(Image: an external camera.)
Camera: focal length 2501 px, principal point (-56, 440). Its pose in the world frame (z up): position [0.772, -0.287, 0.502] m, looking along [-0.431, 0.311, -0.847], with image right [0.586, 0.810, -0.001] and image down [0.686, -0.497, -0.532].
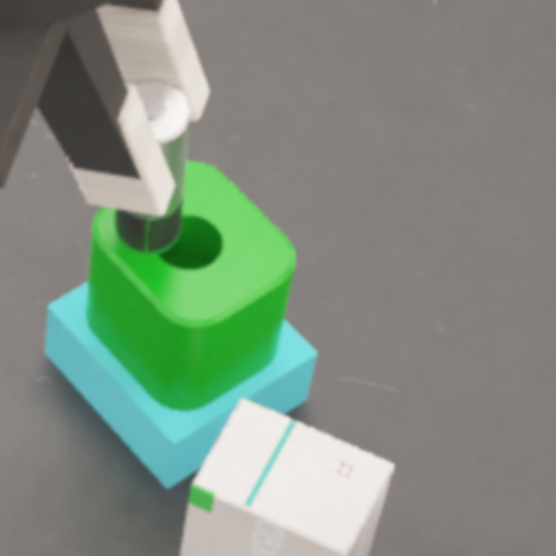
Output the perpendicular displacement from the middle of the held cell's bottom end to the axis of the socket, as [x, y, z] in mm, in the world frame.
[7.1, 5.7, 0.0]

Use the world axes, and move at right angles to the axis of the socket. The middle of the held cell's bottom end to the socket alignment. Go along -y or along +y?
+y

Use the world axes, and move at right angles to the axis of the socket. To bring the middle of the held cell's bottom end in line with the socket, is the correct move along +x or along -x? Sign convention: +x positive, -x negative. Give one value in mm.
7

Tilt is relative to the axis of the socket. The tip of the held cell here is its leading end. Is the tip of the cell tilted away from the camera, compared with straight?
Yes

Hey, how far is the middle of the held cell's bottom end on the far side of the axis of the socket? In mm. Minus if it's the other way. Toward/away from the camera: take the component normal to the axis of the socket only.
1

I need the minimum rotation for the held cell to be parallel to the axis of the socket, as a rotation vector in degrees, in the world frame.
[-8, -7, 0]

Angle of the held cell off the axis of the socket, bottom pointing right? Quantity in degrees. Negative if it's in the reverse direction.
1
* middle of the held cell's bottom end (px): (148, 225)
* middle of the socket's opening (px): (188, 242)
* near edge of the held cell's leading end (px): (144, 255)
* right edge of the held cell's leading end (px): (181, 228)
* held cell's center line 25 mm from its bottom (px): (150, 170)
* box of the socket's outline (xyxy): [153, 214, 223, 270]
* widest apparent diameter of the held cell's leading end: 67 px
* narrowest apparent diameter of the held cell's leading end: 59 px
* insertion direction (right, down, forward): [0.00, 0.53, 0.85]
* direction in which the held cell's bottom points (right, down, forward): [0.05, 0.37, 0.93]
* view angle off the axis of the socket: 37°
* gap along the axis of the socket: 3 mm
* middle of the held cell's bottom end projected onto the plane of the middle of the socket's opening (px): (147, 233)
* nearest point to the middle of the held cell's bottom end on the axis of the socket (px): (189, 234)
